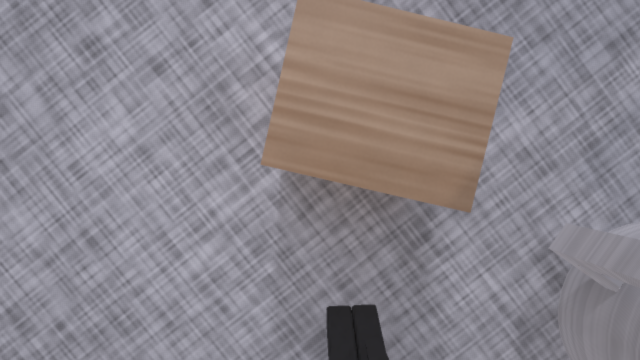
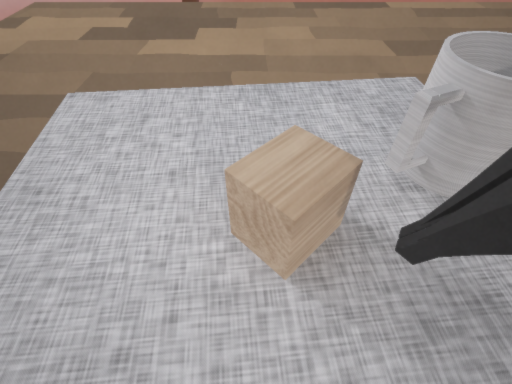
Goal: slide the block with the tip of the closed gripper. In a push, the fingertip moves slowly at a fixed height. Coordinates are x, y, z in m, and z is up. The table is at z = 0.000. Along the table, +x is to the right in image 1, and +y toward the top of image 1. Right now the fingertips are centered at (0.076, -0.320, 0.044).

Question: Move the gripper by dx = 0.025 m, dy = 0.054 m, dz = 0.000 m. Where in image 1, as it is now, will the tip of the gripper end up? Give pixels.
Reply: (429, 150)

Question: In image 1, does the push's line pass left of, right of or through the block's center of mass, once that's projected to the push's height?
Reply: Right of it

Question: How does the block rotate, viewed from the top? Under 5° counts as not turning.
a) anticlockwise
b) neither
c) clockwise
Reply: a

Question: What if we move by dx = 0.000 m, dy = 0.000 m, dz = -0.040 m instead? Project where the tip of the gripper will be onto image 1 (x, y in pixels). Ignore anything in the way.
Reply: (341, 277)

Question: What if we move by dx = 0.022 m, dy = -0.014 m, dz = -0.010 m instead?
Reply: (409, 342)
